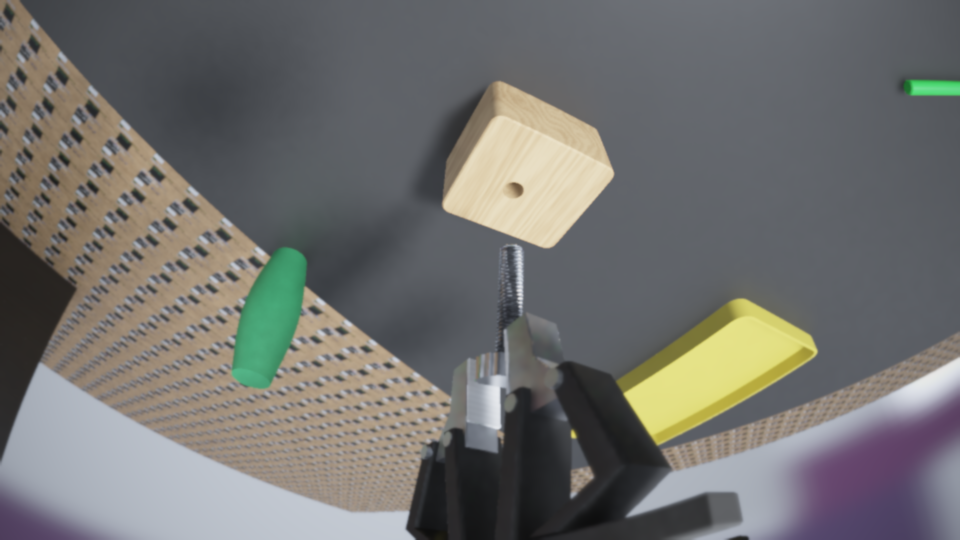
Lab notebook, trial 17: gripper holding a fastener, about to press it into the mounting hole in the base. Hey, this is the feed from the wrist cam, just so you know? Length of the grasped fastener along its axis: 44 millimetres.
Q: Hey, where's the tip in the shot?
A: [511, 249]
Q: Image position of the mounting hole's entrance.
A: [513, 190]
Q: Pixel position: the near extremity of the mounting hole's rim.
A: [512, 182]
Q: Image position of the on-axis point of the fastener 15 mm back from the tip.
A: [510, 291]
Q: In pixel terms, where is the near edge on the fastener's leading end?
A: [511, 243]
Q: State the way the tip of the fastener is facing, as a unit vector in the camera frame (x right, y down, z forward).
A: [0.06, -0.90, 0.42]
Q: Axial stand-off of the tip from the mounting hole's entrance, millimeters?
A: 33.7 mm
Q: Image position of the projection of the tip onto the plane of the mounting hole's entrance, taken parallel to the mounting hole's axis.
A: [507, 186]
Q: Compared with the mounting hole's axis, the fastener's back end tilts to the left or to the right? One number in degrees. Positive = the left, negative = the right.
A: 5
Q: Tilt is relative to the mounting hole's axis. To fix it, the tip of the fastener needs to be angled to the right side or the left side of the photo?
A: It needs to be angled to the left side.
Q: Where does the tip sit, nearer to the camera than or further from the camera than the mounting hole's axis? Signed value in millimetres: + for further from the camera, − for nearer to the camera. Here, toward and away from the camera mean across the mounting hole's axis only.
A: -2.2
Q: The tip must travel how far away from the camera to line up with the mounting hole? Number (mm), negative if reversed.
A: 2.2
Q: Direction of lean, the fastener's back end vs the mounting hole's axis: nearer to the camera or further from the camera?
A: Further
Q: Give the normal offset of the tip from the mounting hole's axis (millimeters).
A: 3.1
